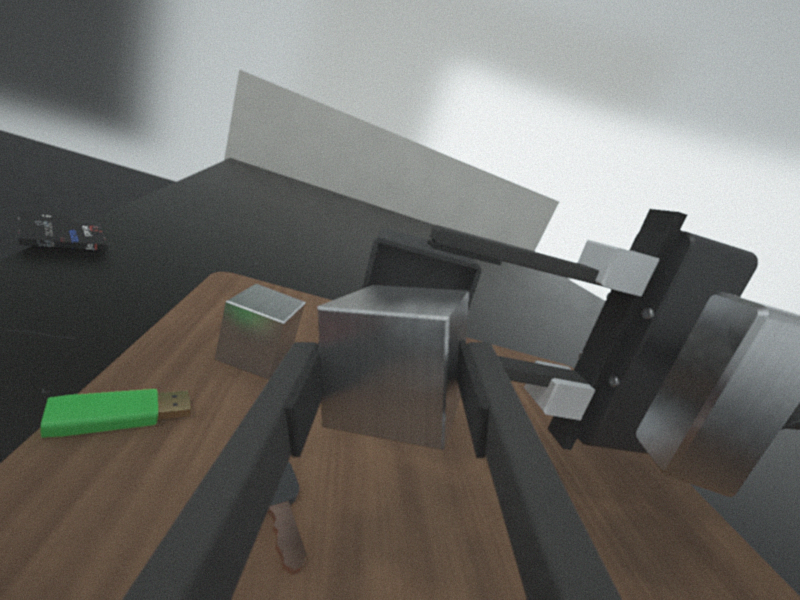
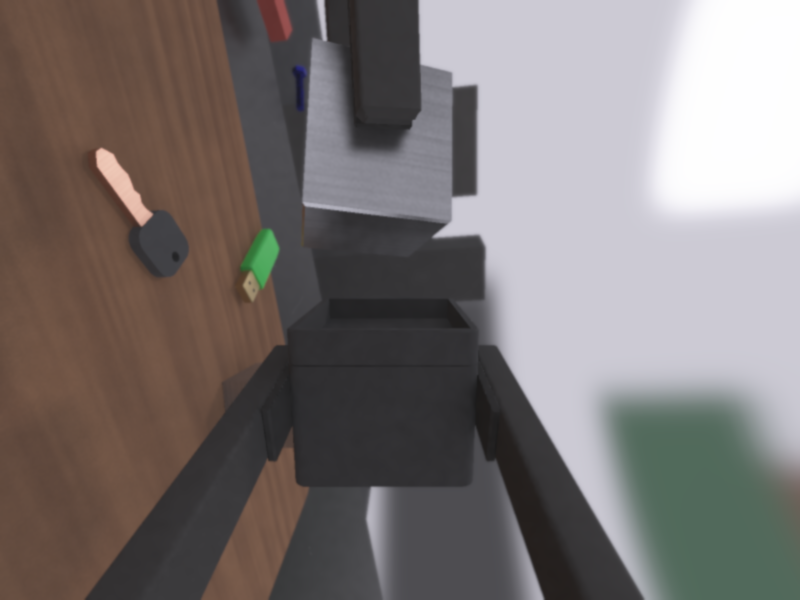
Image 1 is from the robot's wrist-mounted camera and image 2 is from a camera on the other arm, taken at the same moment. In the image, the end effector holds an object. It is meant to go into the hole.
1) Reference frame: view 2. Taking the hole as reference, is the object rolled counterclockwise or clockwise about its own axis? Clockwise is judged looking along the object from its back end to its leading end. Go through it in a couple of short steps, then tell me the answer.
Across its leading end, its midline runs from (304, 230) to (425, 243)
Matched to the hole, that would run from (306, 235) to (428, 238)
So it's rolled about 16° counterclockwise
Answer: counterclockwise
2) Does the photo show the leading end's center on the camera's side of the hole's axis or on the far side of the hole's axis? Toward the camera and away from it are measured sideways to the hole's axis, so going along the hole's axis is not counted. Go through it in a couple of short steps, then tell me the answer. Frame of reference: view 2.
View 2: leading end at (367, 236), hole at (386, 310)
View 1: leading end at (418, 334), hole at (414, 303)
Let g be the gap along the axis, d the offset away from view 2's camera, and s the offset to the right in view 2
s ≈ -4.6 mm
In view 2 it looks 18.4 mm out along the axis: 0.98 g + 0.2 d + 0.01 s = 18.4
In view 1 it looks 0.2 mm across the axis (right is positive): -0.95 d + 0.31 s = 0.2
Solving: g = 19.2 mm, d = -1.7 mm
Answer: camera's side
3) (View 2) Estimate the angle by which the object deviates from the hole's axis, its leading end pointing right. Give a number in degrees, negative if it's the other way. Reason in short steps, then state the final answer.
Leading end at (367, 236)
20 mm back along its center line: (369, 161)
If it were straight, that would be at (366, 152)
The difference has a component of 3.3 px right
At about 4.04 px/mm, that's 3.3 / 4.04 = 0.8 mm
Its back end leans asin(0.8 / 20) = 2° that way, so its leading end points left
Answer: -2
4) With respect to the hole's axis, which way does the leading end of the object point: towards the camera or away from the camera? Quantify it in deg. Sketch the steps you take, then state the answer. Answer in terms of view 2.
If it were straight, the object would be seen about 90° from end-on
It's seen about 108° from end-on
Its back end leans 108 - 90 = 18° away from the camera, so its leading end points towards the camera
Answer: towards, 18°
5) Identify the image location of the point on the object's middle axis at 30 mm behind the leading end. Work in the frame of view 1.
(388, 367)
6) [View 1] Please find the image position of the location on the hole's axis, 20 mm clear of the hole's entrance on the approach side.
(416, 321)
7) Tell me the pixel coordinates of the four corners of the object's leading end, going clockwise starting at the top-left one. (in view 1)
(375, 286), (467, 292), (462, 384), (375, 372)
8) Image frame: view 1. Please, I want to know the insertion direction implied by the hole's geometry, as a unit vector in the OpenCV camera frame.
[0.01, -0.29, 0.96]
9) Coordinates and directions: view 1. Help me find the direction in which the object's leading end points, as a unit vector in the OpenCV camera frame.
[0.30, -0.18, 0.94]
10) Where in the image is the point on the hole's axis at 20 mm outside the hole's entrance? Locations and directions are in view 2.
(385, 233)
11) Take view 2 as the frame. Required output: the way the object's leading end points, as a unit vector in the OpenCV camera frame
[-0.02, 0.99, -0.14]
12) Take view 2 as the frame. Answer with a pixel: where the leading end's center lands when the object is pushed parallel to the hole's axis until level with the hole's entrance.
(368, 312)
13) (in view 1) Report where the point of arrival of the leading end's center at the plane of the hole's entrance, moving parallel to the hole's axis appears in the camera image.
(416, 315)
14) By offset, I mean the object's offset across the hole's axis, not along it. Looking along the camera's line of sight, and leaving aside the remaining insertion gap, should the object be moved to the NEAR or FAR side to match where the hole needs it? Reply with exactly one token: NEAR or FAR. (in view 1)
NEAR
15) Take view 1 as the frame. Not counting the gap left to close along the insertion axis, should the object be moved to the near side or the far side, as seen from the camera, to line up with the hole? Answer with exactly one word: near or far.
near
